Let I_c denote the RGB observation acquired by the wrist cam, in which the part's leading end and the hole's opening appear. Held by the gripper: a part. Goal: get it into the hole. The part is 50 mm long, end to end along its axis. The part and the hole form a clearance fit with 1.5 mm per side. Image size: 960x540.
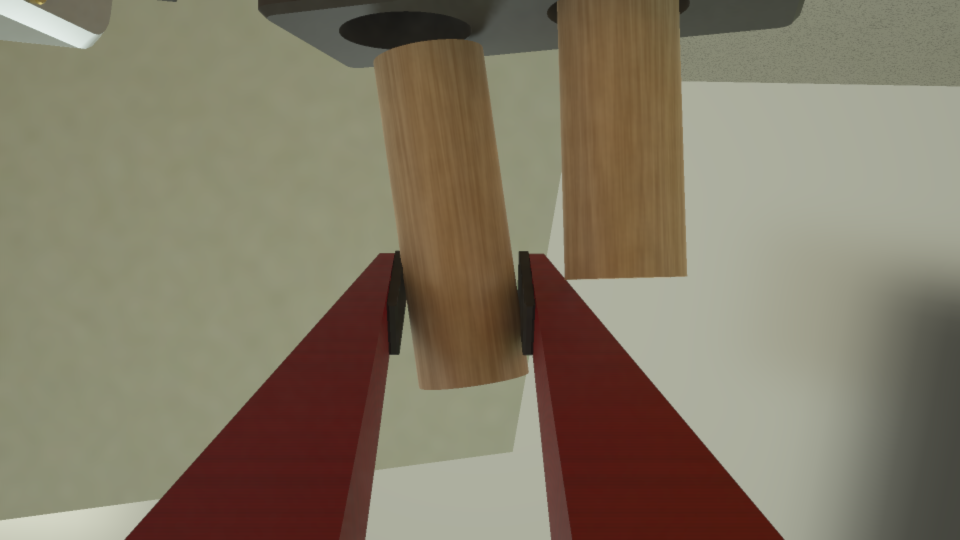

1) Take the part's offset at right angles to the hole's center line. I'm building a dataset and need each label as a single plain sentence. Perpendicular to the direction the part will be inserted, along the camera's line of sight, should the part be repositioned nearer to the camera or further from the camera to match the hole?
It should be repositioned nearer to the camera.
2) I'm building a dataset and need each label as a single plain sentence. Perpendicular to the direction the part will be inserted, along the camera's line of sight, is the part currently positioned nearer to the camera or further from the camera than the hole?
It is positioned further from the camera.
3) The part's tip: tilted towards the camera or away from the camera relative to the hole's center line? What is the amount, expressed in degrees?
0°
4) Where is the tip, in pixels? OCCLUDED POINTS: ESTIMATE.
[428, 56]
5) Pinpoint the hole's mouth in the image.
[405, 32]
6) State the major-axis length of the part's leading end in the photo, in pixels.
110 px
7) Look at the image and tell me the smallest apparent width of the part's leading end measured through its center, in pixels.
29 px
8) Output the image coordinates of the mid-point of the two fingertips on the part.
[462, 274]
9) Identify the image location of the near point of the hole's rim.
[404, 11]
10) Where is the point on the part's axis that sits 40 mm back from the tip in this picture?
[465, 316]
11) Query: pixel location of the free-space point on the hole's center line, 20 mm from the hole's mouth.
[409, 165]
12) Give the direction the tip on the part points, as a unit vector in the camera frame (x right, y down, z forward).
[-0.14, -0.99, 0.01]
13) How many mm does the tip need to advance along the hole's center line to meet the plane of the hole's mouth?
3.0 mm
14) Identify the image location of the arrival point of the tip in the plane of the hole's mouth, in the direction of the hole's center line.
[427, 36]
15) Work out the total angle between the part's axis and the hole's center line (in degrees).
7°
